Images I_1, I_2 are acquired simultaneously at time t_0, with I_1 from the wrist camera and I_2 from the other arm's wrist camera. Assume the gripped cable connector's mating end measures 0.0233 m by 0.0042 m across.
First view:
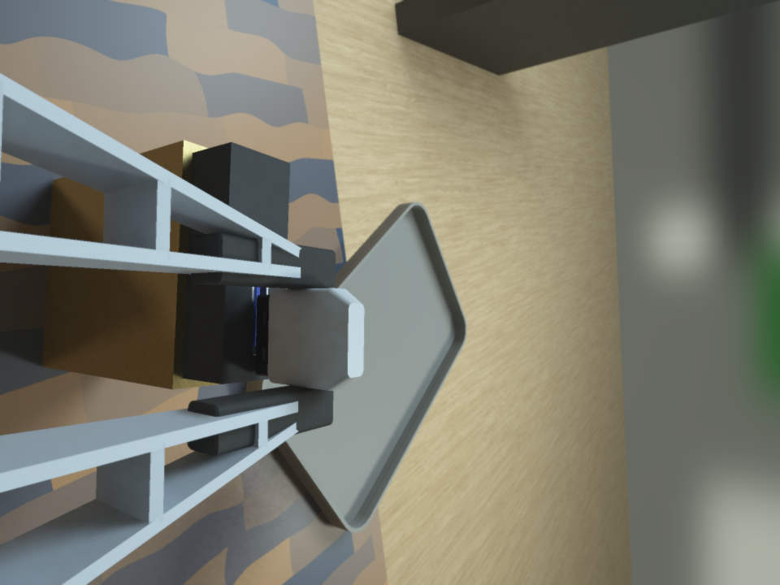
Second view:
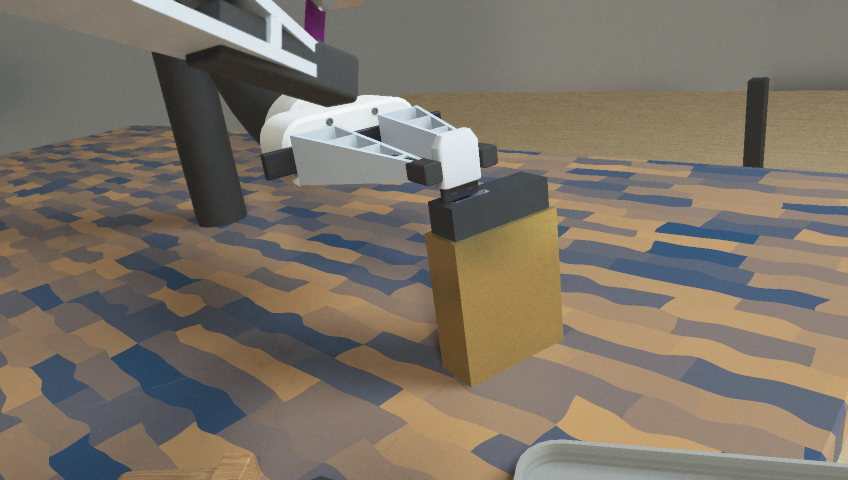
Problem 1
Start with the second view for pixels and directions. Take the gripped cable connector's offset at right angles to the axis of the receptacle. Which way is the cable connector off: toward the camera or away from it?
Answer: Toward the camera, 3 mm.
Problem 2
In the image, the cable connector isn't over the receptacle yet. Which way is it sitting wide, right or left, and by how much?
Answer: Left, 5 mm
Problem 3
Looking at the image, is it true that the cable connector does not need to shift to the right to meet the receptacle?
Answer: No
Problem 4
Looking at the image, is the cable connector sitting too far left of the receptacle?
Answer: Yes
